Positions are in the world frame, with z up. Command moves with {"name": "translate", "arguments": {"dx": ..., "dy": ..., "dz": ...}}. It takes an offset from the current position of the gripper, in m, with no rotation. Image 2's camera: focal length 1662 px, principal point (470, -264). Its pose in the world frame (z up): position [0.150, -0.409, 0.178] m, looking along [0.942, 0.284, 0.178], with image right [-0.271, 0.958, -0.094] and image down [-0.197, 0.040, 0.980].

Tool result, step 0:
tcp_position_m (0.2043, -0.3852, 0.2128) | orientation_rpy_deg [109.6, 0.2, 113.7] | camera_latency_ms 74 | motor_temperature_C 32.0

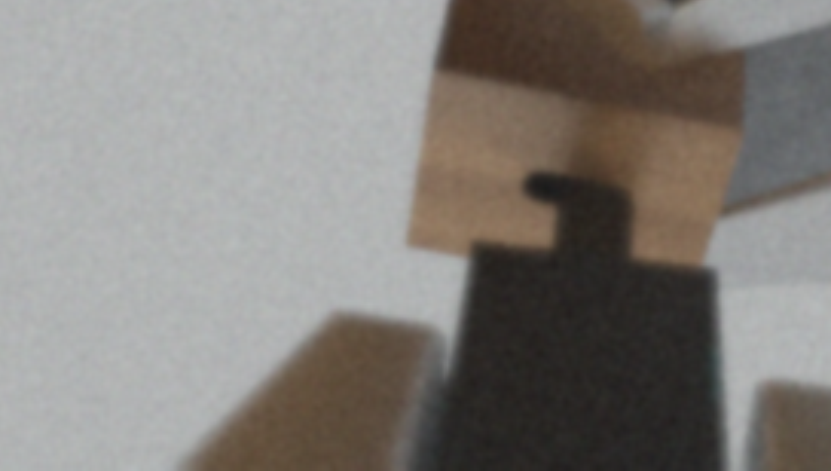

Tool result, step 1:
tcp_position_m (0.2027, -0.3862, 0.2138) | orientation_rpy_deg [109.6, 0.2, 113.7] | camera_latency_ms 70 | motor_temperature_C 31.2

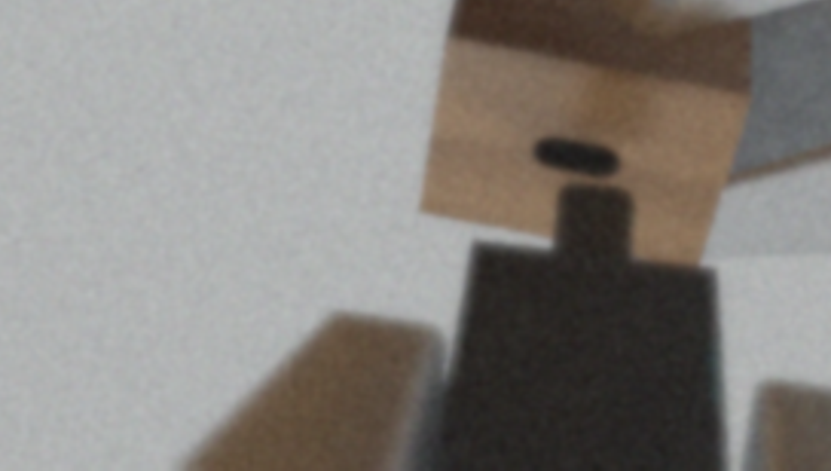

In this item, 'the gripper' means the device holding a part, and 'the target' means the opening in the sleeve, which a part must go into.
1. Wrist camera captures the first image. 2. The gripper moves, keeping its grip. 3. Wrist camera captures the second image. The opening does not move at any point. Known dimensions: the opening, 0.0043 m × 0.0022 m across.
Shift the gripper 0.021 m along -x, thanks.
{"name": "translate", "arguments": {"dx": -0.0210, "dy": 0.0000, "dz": 0.0000}}
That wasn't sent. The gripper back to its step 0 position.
{"name": "translate", "arguments": {"dx": 0.0016, "dy": 0.0010, "dz": -0.0010}}
